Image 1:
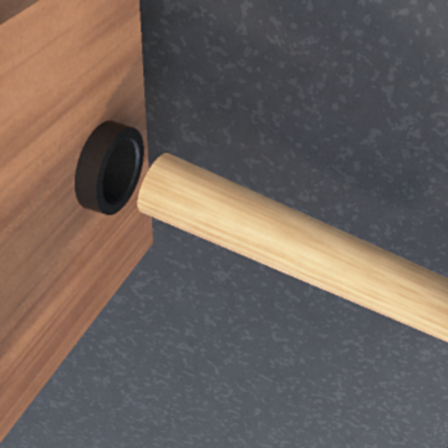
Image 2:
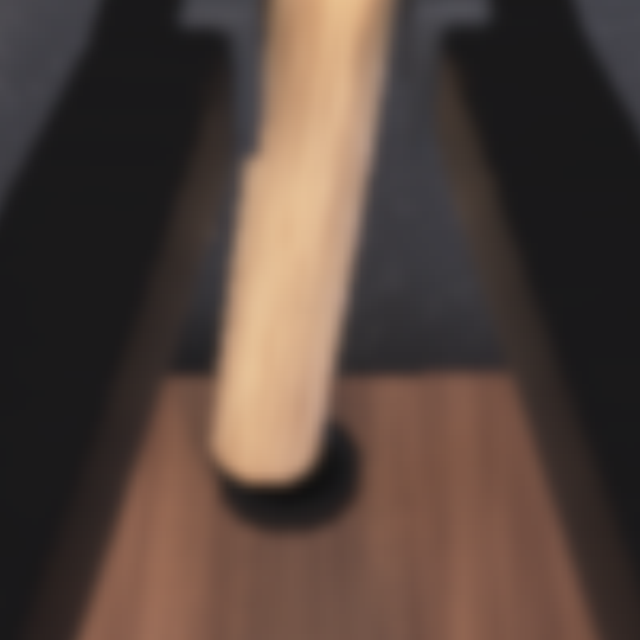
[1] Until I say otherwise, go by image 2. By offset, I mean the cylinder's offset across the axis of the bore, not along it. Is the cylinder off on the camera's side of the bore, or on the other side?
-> the camera's side
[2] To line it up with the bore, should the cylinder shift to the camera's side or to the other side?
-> the other side
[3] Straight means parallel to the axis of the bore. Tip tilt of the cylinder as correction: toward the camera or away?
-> As correction, the tip should be tilted 3° toward the camera.
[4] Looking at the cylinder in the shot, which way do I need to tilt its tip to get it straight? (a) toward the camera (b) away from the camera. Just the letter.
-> a
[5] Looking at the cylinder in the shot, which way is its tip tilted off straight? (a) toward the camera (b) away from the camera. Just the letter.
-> b
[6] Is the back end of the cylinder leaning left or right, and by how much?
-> Right, 6°
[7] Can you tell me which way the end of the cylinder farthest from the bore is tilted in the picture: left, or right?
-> Right
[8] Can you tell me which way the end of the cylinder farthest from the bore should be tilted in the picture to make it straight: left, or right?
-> Left
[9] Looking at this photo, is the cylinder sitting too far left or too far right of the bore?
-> It's sitting too far left.
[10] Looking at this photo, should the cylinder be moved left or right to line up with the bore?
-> It should be moved right.
